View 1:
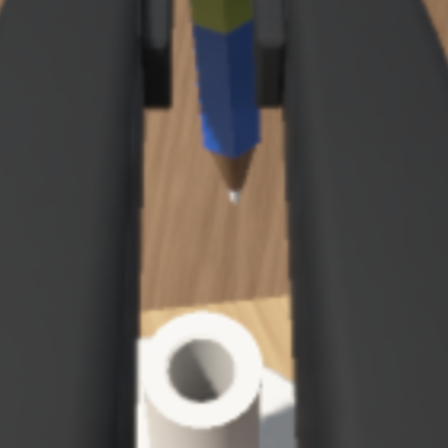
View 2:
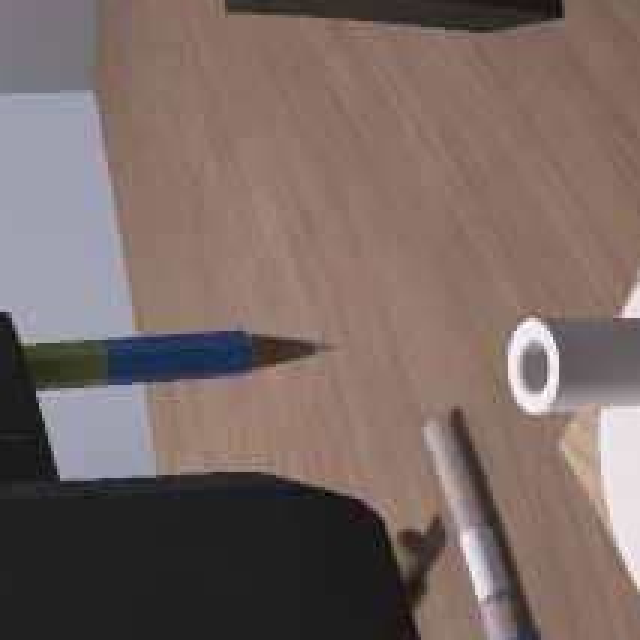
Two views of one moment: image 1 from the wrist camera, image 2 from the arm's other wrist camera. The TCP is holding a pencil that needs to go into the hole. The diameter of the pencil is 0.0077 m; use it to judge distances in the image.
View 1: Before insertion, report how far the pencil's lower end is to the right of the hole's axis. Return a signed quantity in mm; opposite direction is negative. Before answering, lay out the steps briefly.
Leading end at (236, 200), hole at (202, 368)
Gap along the axis ≈ 42.8 mm
Pushed straight in, it lands at (234, 355)
Its miss has a component of 32.0 px to the right
Scale that way ≈ 6.91 px/mm
Offset = 32.0 / 6.91 = 4.6 mm
Answer: 4.6
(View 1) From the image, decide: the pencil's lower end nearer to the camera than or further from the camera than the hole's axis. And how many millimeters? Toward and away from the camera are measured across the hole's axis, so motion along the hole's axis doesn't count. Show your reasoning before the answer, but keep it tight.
View 1: leading end at (236, 200), hole at (202, 368)
View 2: leading end at (332, 346), hole at (532, 366)
Let g be the gap along the axis, d the offset away from view 1's camera, and s the offset to the right in view 1
s ≈ 4.6 mm
In view 1 it looks 19.6 mm out along the axis: 0.42 g + 0.91 d - 0.02 s = 19.6
In view 2 it looks 33.6 mm out along the axis: 0.81 g + 0.39 d - 0.43 s = 33.6
Solving: g = 43.1 mm, d = 1.8 mm
Answer: 1.8 mm further
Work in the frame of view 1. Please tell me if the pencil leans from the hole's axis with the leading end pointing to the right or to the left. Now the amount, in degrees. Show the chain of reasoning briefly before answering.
Leading end at (236, 200)
30 mm back along its center line: (225, 53)
If it were straight, that would be at (238, 54)
The difference has a component of 12.6 px to the left
At about 9.26 px/mm, that's 12.6 / 9.26 = 1.4 mm
Its rear end leans asin(1.4 / 30) = 3° that way, so its leading end points to the right
Answer: 3° right
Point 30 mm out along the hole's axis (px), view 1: (199, 266)
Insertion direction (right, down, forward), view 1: [0.00, 0.68, 0.74]
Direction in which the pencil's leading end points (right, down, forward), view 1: [0.04, 0.68, 0.73]
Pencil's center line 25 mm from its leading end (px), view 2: (187, 356)
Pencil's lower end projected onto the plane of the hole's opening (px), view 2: (537, 340)
